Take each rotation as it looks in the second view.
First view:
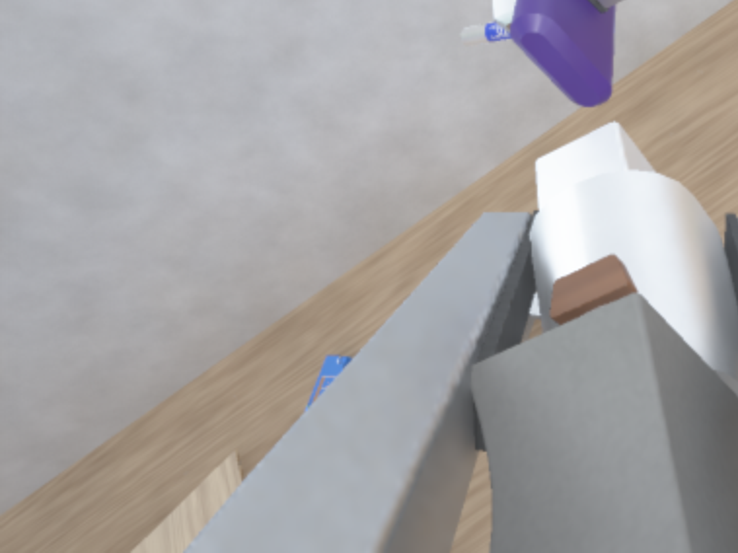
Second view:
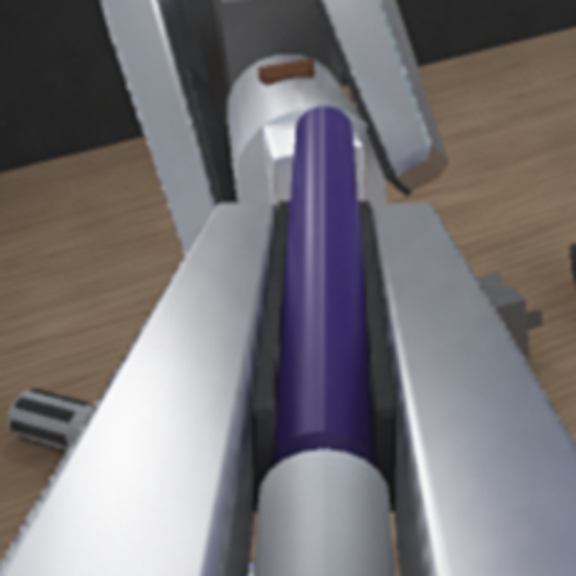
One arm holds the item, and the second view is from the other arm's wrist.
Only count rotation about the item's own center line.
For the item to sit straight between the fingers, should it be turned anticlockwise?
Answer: yes
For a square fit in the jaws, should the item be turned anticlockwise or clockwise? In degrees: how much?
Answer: 28 deg anticlockwise
